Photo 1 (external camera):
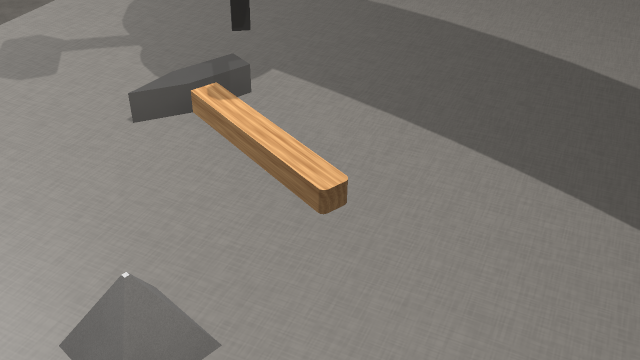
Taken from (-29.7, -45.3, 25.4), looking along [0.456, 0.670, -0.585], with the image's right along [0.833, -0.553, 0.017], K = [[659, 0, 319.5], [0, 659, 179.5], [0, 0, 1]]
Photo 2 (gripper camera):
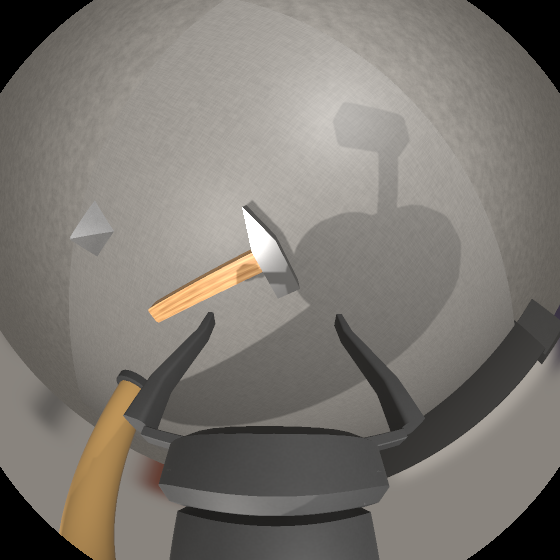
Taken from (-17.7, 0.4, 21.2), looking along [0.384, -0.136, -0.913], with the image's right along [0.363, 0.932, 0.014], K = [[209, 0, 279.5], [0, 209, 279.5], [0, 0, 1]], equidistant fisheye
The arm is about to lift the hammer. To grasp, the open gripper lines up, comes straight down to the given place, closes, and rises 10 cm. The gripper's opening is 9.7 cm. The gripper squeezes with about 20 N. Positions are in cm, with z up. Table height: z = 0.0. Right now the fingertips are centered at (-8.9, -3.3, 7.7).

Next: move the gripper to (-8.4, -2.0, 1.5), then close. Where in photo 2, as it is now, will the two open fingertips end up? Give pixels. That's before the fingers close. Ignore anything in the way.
(242, 285) and (333, 286)

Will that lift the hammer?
No.

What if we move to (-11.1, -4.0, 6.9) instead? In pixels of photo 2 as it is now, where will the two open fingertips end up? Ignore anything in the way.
(196, 293) and (317, 296)

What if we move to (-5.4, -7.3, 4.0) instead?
(208, 335) and (298, 337)

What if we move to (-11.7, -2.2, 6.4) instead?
(213, 278) and (335, 279)

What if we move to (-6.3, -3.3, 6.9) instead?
(231, 336) and (339, 336)

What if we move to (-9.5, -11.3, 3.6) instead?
(163, 312) and (247, 317)

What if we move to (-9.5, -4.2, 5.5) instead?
(209, 302) and (318, 304)

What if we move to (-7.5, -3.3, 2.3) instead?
(234, 300) and (326, 301)

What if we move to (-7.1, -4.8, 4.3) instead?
(218, 317) and (316, 319)
